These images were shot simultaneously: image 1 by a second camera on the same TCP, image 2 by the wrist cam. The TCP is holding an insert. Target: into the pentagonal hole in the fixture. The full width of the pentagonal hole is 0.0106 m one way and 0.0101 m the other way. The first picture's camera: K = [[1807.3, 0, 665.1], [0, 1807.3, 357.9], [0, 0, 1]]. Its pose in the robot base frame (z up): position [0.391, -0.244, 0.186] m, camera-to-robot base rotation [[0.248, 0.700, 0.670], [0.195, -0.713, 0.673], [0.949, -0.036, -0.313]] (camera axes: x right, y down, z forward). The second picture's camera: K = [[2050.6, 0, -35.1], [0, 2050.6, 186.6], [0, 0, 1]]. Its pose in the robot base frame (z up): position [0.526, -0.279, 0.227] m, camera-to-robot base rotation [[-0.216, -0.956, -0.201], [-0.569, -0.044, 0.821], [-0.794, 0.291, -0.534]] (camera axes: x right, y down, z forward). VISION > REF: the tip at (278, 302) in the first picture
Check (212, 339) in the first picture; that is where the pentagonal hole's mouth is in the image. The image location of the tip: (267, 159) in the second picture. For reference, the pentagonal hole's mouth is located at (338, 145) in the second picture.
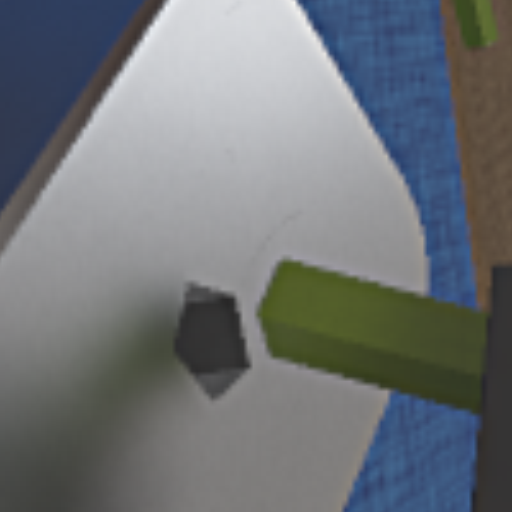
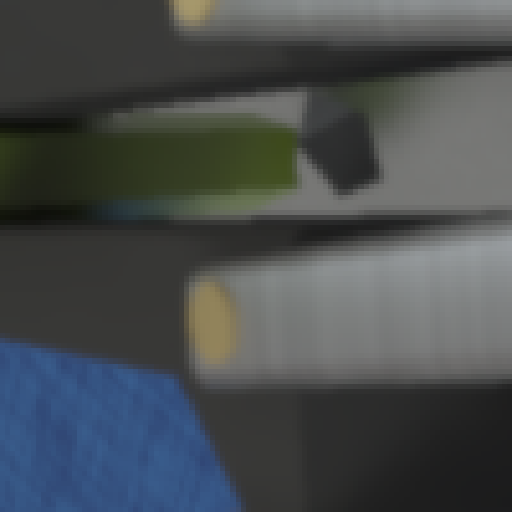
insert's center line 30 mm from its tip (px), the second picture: (33, 170)
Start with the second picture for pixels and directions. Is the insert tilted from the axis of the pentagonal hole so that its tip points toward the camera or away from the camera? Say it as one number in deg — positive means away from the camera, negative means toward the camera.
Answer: +17
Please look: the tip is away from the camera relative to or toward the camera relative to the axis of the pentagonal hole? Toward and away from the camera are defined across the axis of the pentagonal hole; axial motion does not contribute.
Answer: away
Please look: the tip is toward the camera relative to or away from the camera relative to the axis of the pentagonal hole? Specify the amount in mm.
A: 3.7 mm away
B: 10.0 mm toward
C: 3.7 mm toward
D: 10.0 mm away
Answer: A
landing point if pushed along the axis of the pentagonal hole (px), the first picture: (233, 310)
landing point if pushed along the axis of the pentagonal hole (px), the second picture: (303, 139)
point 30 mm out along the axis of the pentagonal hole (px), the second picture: (96, 288)
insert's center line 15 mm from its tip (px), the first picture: (435, 345)
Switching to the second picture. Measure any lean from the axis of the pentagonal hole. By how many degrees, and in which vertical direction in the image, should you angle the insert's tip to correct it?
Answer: 17° up
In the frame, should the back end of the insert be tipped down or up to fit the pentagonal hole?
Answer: down
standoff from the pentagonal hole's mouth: 4.8 mm
